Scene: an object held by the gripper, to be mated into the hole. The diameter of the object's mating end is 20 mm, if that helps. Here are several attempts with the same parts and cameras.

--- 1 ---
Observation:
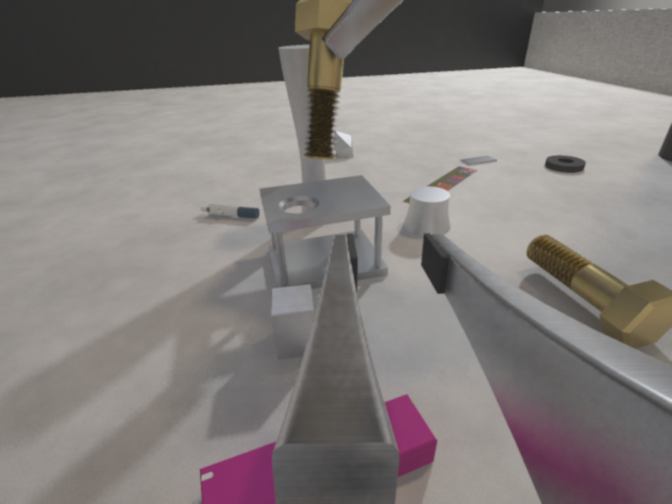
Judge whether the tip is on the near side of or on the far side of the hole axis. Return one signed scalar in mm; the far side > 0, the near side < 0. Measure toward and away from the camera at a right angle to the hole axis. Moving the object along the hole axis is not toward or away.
4

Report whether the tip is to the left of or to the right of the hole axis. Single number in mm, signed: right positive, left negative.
15

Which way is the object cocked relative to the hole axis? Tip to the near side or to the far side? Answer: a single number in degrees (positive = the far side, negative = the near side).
-13

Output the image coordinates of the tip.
(319, 158)

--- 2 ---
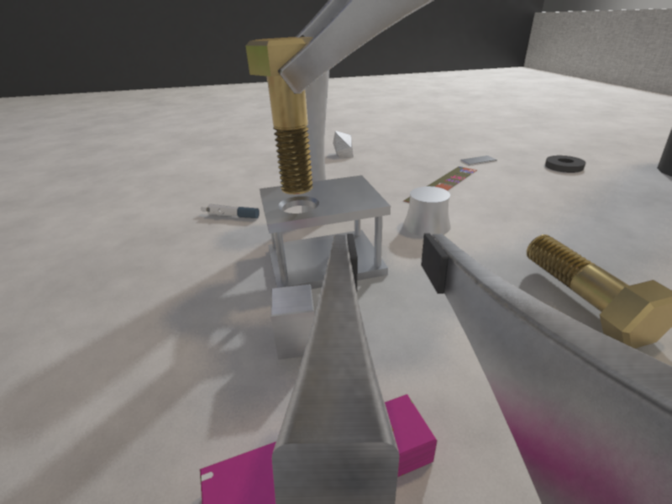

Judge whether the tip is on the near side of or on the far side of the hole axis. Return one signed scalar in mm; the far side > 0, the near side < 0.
0

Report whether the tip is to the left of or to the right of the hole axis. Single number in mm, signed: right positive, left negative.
0

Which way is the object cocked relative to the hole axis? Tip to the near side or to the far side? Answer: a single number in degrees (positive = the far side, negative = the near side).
0

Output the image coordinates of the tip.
(297, 188)

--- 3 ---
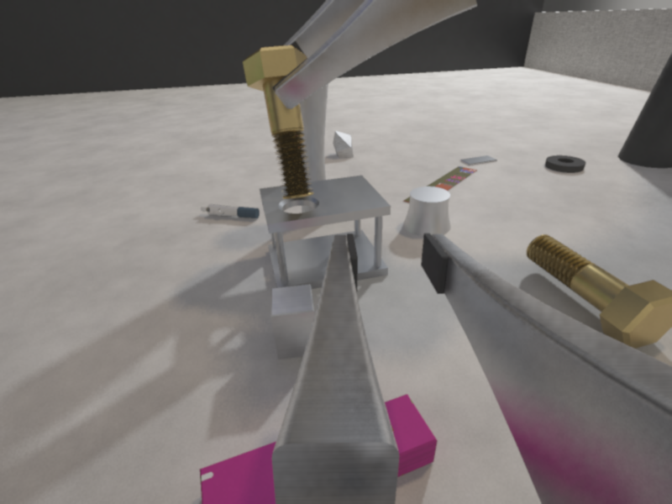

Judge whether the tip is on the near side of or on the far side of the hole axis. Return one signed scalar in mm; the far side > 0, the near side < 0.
-4

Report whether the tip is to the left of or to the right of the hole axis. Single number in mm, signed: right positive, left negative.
0

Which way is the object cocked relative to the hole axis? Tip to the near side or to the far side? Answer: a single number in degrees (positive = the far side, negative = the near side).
-20

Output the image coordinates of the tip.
(298, 196)

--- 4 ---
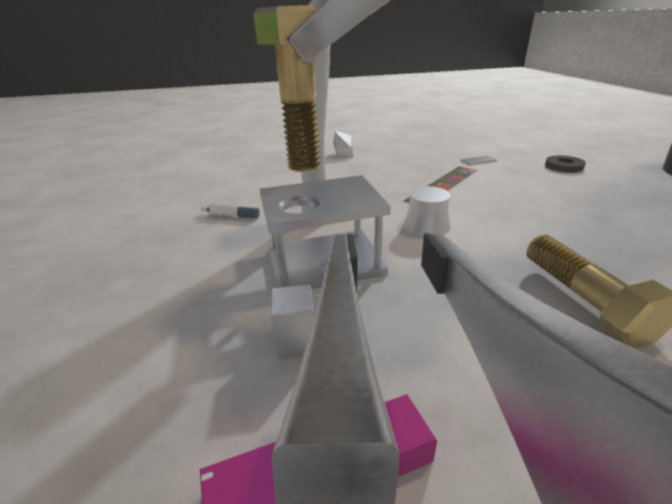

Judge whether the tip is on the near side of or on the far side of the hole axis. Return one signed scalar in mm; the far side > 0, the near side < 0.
1

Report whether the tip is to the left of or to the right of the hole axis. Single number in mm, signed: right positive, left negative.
5

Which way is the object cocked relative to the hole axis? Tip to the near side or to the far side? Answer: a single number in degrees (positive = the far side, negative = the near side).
0

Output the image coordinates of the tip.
(304, 166)

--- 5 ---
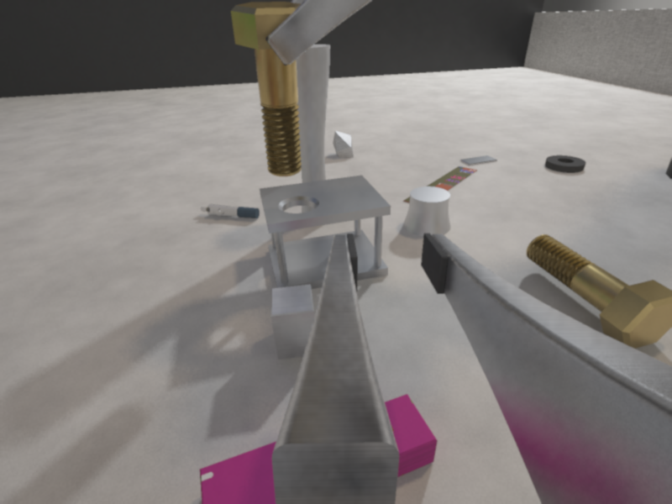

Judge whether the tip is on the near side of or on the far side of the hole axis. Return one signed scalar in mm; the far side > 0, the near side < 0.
-5

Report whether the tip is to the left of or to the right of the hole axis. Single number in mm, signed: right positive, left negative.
-6

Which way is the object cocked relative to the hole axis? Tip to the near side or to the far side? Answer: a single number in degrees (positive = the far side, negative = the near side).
7

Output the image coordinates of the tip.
(284, 169)

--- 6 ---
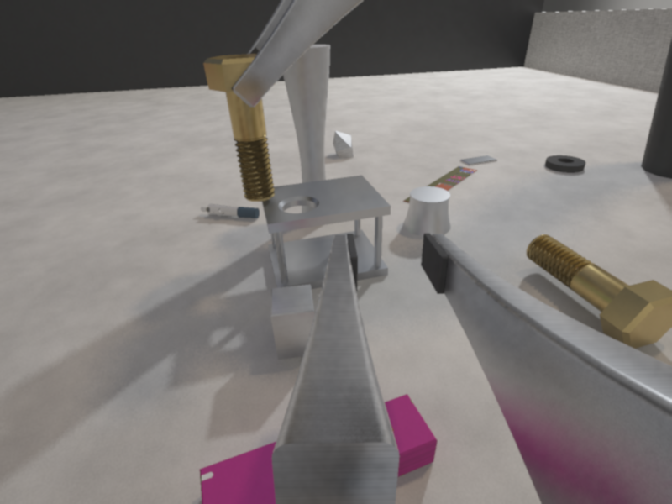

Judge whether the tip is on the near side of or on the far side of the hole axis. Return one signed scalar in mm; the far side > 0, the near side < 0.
13

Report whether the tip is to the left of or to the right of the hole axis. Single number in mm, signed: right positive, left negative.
-24

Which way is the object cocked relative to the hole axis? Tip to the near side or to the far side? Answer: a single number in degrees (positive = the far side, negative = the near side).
0

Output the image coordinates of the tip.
(259, 195)

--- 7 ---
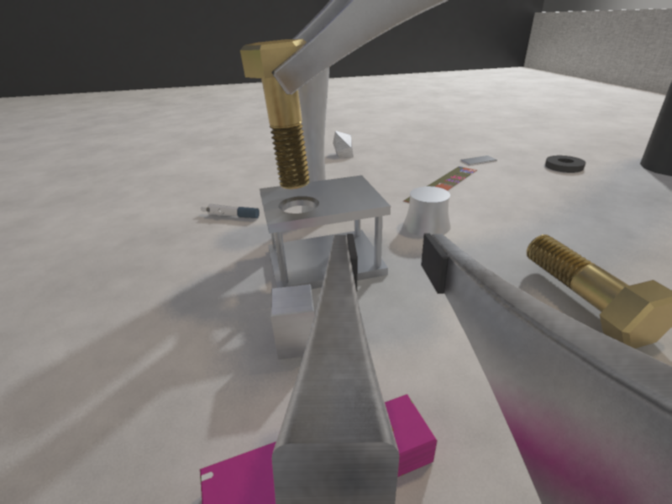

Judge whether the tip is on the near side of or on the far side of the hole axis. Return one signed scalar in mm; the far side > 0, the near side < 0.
13

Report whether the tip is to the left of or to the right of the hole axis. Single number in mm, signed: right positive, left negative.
-1

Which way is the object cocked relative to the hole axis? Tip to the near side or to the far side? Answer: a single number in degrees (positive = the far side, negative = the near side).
0

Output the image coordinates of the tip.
(294, 183)
